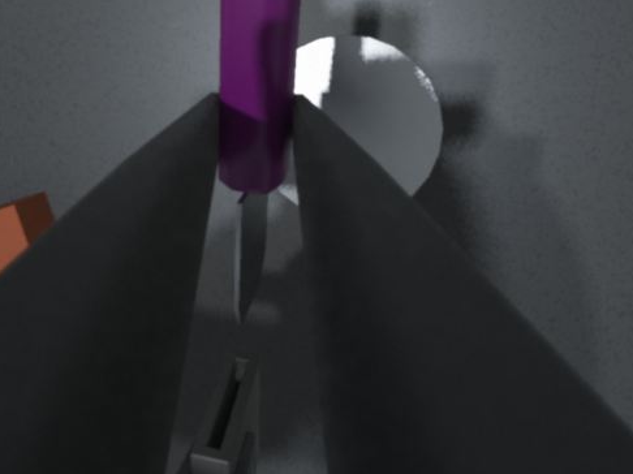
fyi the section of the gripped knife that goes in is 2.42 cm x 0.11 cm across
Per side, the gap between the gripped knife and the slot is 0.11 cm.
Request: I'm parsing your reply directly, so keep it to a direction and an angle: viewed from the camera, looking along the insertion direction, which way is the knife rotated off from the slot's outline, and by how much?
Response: clockwise 2.8°
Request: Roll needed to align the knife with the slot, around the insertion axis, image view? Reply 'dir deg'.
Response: ccw 2.8
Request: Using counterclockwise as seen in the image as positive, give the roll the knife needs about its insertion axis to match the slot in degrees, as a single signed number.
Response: 2.8
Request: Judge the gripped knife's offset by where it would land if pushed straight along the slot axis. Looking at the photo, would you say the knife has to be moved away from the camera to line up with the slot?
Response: No
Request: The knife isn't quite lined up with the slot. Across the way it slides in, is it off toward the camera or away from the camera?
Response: away
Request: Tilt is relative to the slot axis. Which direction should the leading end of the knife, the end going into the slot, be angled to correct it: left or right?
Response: right
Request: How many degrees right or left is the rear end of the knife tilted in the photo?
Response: 1.9° right.
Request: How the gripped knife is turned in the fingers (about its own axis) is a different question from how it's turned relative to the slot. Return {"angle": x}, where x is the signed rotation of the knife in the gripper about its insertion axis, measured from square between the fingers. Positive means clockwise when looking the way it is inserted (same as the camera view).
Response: {"angle": 14.3}
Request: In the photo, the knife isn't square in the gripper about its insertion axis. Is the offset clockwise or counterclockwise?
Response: Clockwise
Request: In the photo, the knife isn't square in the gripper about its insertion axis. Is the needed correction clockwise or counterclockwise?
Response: Counterclockwise
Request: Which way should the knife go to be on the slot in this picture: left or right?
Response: left
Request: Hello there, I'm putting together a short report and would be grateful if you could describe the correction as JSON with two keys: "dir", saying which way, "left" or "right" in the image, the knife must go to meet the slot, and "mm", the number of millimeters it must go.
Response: {"dir": "left", "mm": 5}
